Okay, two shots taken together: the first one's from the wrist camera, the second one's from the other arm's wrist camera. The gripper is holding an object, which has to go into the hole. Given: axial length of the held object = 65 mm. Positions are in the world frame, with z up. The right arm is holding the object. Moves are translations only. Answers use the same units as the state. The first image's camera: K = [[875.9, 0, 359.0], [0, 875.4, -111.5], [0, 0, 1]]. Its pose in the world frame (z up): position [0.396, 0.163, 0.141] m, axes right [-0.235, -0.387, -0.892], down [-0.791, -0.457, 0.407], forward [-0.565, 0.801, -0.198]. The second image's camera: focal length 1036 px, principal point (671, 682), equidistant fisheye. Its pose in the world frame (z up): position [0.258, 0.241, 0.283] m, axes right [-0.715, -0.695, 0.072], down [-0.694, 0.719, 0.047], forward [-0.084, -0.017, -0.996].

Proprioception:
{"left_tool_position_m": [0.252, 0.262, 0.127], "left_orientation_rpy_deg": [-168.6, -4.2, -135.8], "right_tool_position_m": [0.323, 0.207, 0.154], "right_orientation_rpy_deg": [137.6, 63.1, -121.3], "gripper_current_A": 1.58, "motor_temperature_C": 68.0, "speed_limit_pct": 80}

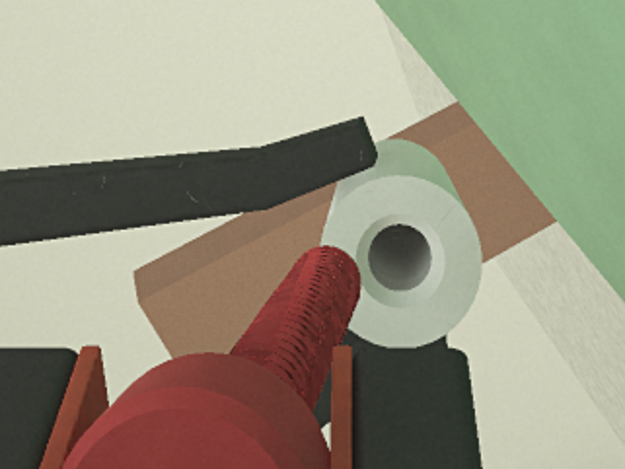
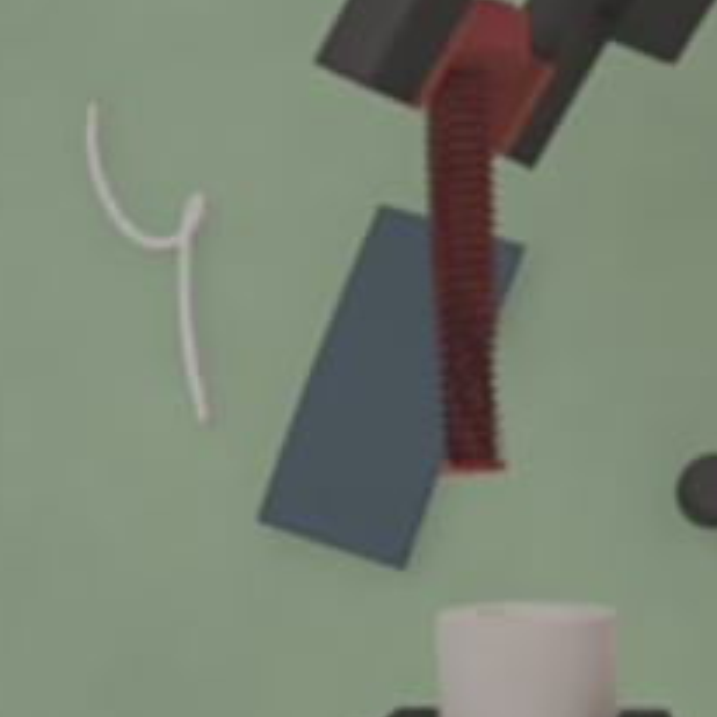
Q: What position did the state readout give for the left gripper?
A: [0.252, 0.262, 0.127]
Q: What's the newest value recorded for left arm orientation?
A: [-168.6, -4.2, -135.8]
